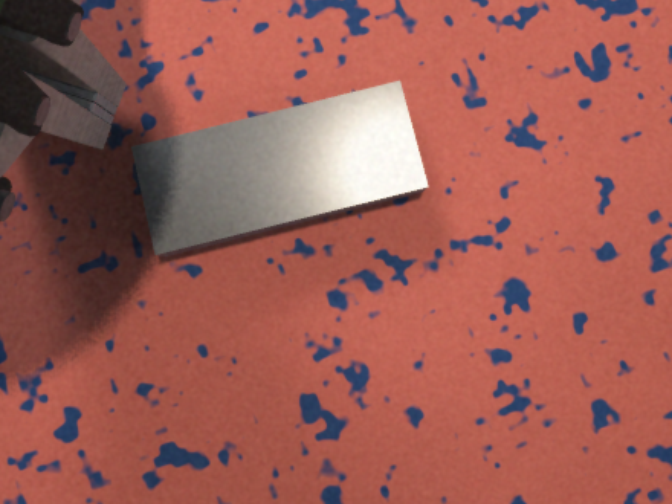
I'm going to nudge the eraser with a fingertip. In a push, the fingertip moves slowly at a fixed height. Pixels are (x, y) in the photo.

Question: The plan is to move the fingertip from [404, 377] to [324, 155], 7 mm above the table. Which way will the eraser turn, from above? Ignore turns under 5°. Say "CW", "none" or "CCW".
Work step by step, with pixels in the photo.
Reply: In the photo, it goes mostly up.
The center of mass is at [281, 170].
The push's line passes right of the center of mass.
Pushing up, right of the center of mass, turns it counterclockwise.
Answer: CCW
